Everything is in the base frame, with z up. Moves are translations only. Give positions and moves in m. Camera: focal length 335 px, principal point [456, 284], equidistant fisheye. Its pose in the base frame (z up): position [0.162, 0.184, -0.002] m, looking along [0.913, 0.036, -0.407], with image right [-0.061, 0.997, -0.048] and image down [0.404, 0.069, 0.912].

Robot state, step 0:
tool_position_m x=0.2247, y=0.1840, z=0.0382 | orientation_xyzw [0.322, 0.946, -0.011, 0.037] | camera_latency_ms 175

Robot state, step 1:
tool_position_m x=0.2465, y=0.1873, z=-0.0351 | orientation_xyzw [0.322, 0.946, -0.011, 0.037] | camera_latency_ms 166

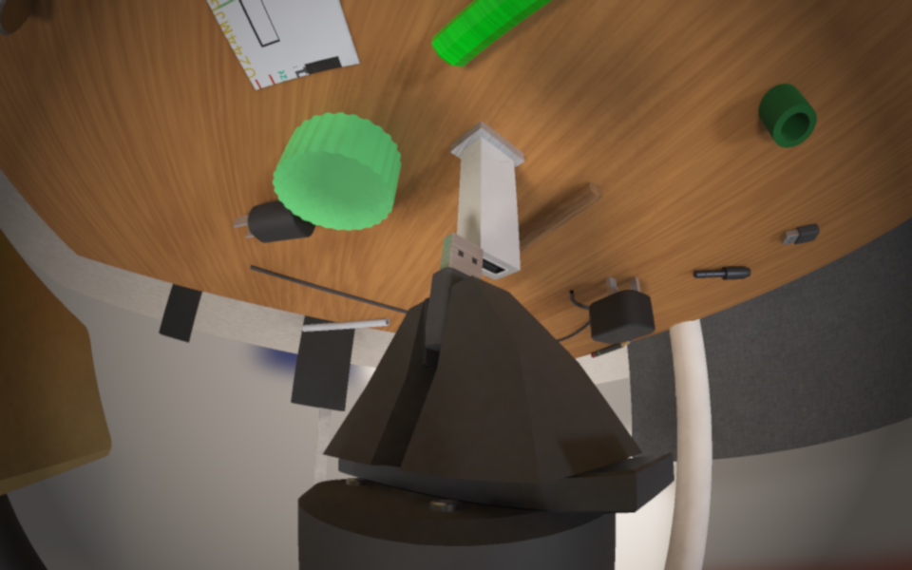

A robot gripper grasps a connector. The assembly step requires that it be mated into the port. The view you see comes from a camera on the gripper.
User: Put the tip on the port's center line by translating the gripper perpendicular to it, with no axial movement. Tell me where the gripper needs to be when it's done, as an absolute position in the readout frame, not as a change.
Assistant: x=0.2607, y=0.1967, z=-0.0351
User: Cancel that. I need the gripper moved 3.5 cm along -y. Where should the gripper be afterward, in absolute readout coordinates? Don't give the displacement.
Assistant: x=0.2465, y=0.1523, z=-0.0351
